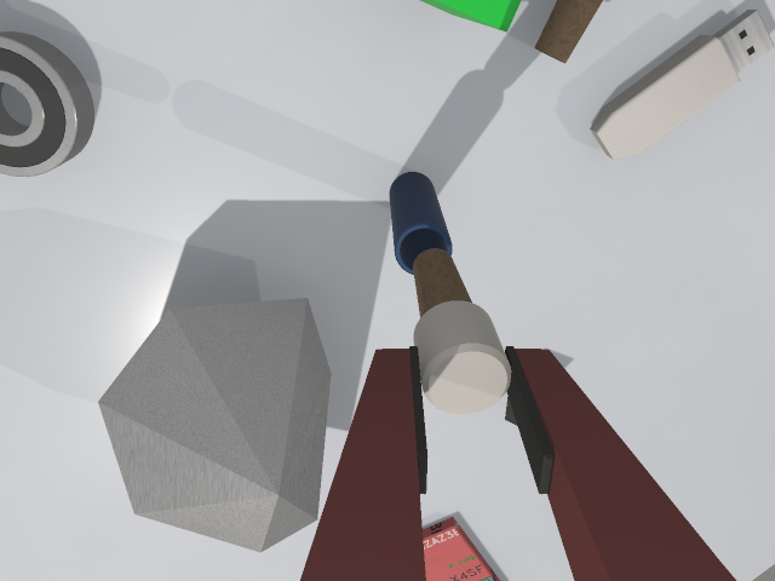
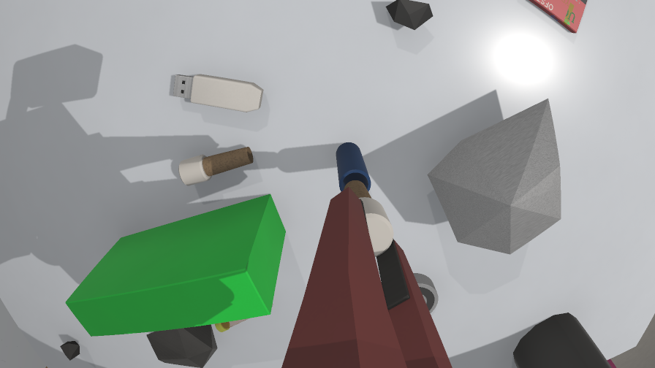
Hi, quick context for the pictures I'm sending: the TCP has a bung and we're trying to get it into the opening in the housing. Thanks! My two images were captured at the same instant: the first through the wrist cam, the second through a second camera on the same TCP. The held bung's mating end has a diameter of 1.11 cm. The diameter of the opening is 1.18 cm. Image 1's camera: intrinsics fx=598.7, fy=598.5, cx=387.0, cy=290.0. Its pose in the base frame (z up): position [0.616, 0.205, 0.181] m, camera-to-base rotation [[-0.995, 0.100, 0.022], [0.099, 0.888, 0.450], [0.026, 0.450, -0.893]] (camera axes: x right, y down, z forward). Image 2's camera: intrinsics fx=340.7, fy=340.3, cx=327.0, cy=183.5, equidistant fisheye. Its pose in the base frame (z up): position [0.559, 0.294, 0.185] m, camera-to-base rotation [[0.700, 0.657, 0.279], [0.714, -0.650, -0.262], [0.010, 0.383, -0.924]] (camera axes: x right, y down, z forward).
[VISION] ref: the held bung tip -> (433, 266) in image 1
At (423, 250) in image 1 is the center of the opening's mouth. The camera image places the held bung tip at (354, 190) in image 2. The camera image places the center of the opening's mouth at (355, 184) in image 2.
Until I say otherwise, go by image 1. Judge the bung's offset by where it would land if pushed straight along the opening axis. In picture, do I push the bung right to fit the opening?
No

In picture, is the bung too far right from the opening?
Yes

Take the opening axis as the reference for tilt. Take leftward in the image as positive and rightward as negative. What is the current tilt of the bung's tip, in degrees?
2°

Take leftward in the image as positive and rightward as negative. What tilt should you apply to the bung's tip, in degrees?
-2°

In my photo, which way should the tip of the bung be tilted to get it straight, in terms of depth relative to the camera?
Away from the camera

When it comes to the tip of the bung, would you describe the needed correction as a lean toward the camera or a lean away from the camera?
Away
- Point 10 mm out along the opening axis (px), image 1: (427, 267)
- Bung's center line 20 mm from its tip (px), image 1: (446, 312)
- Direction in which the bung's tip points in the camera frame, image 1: [-0.07, -0.50, 0.86]
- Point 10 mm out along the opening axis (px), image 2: (357, 194)
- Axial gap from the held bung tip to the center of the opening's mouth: 9.4 mm
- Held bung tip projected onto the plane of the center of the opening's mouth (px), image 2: (353, 182)
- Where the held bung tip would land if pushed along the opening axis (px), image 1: (429, 250)
